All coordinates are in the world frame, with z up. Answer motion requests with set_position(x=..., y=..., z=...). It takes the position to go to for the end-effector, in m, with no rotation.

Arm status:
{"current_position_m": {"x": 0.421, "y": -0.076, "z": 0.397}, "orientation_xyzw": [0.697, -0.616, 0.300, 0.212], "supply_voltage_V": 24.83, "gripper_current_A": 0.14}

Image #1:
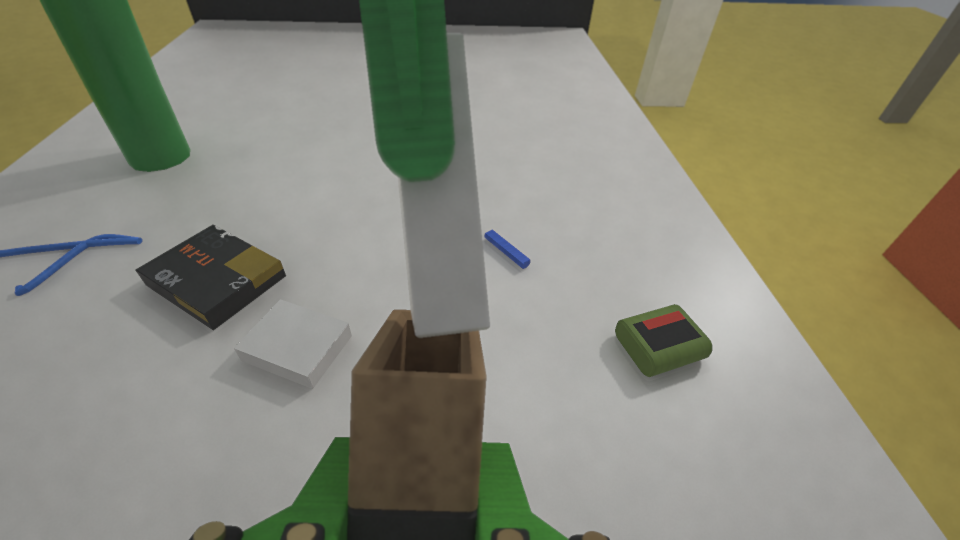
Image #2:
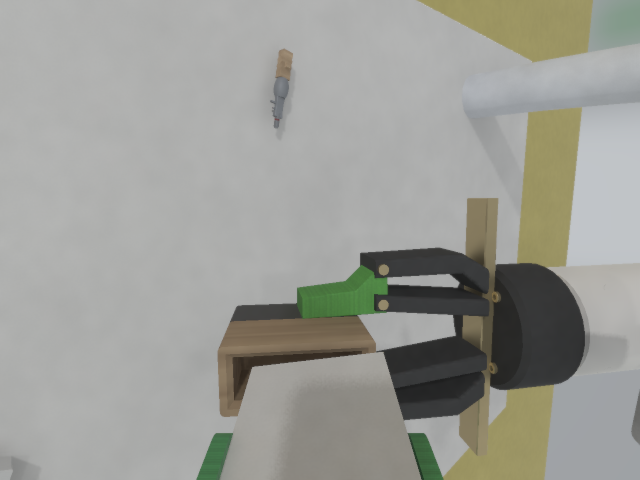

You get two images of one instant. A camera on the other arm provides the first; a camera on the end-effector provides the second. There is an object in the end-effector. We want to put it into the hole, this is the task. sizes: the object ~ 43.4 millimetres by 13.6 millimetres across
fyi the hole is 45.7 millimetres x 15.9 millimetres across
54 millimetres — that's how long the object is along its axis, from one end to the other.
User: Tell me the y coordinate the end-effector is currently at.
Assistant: -0.076 m
